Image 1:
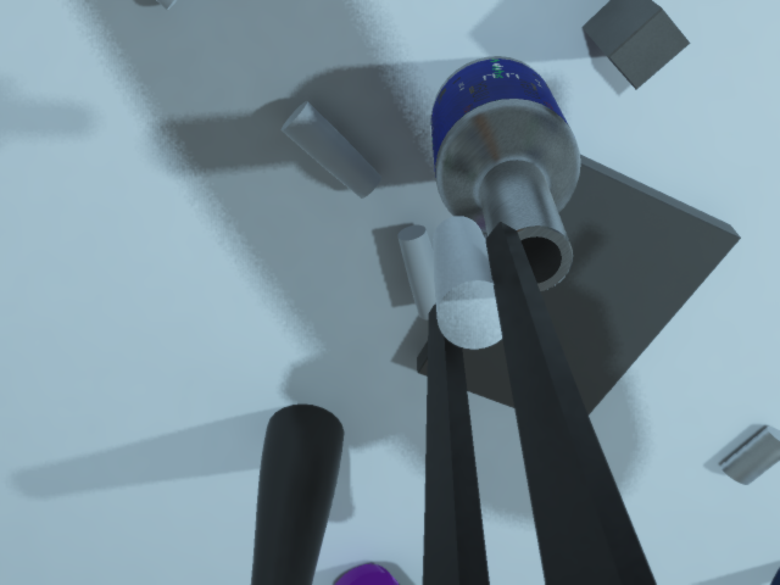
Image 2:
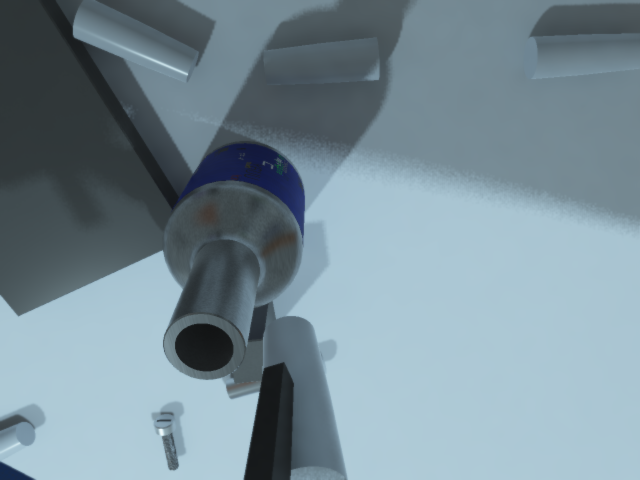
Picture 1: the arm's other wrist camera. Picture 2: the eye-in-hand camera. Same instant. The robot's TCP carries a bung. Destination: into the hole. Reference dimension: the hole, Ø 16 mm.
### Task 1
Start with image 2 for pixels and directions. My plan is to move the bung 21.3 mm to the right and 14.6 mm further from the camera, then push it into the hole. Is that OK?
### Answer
No. That move goes the wrong way. Swing the bung's rear end 7.5° to the left and 5.0° nearer to the camera, pivoting on its tip. Move the bung 21.3 mm to the left and 14.6 mm further from the camera. Then slide it straight in.
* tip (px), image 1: (457, 239)
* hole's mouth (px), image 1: (533, 261)
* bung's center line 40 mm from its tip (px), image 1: (473, 306)
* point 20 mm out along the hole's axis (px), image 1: (544, 301)
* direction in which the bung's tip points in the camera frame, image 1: [0.00, -0.43, 0.90]
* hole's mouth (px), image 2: (204, 347)
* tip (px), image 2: (289, 336)
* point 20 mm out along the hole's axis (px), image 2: (189, 397)
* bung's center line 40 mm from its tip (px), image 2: (304, 474)
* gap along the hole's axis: 9.0 mm
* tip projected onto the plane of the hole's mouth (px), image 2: (290, 316)
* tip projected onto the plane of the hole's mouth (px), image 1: (455, 223)
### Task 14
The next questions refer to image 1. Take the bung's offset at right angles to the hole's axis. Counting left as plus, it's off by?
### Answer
18.9 mm
